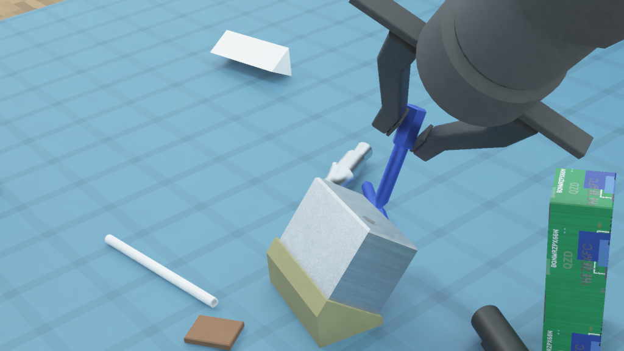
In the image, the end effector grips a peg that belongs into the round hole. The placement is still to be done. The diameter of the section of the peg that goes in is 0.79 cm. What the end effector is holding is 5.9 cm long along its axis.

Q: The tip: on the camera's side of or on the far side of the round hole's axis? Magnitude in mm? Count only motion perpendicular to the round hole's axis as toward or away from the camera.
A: Can't tell exactly from this view: somewhere between 5 mm to the camera's side and 6 mm to the far side. A closer look or another angle would help.

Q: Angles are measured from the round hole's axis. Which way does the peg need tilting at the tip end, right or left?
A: Left

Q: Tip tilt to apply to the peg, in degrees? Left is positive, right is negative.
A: +10°

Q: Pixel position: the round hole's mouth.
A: (370, 220)

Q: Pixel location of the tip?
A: (378, 207)

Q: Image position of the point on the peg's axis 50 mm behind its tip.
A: (410, 122)

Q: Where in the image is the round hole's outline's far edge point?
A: (371, 219)

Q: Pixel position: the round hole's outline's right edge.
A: (377, 225)

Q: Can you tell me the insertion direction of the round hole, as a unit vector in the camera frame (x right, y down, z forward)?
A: [-0.49, 0.85, 0.20]

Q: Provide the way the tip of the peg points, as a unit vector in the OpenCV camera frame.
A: [-0.33, 0.92, 0.22]

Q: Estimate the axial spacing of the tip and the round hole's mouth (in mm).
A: 9 mm

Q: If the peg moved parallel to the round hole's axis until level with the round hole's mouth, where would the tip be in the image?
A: (370, 221)
